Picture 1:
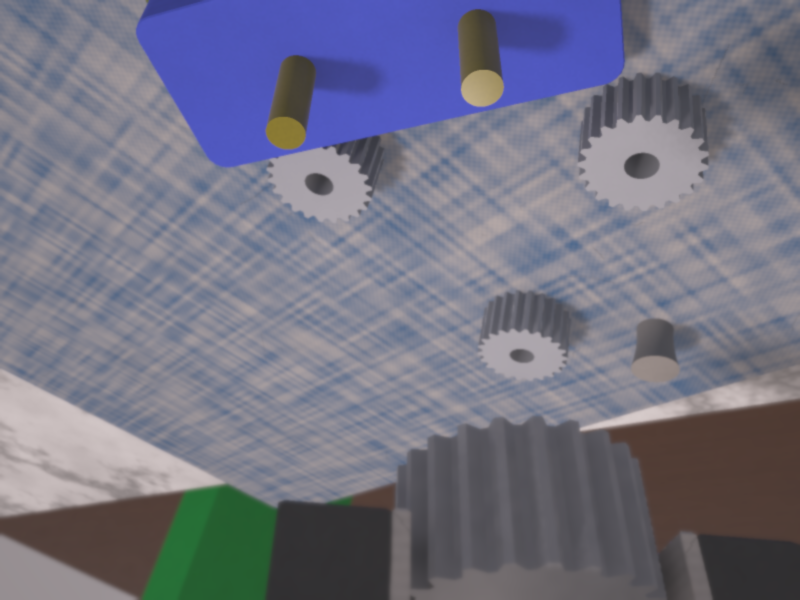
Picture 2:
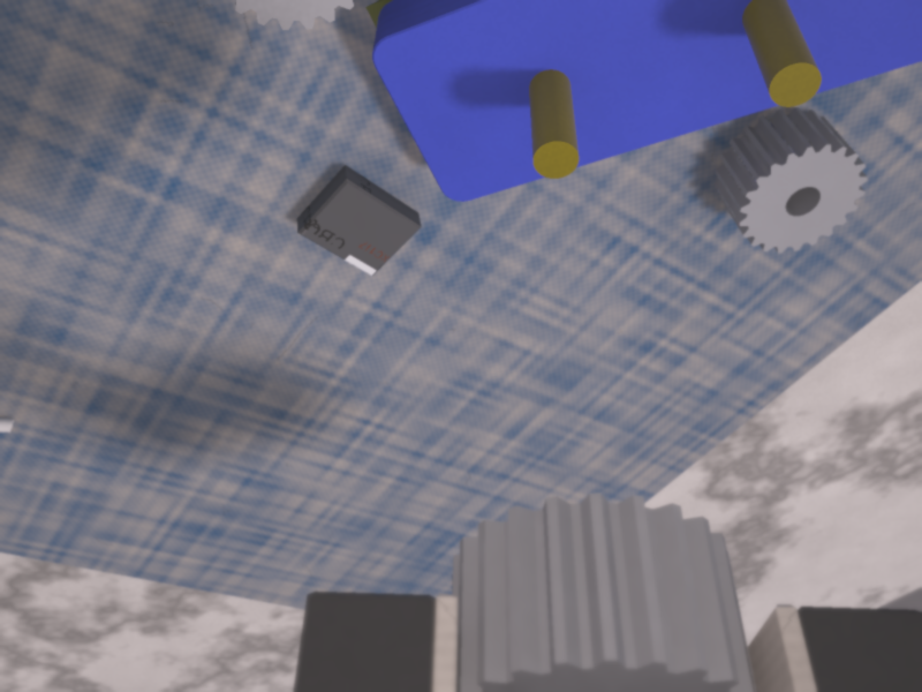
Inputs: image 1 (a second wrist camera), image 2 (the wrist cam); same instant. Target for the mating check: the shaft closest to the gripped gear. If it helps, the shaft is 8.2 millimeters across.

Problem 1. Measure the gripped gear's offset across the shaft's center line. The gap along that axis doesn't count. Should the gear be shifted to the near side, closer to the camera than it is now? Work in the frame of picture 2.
No
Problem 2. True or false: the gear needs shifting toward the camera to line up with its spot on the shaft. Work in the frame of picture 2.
False
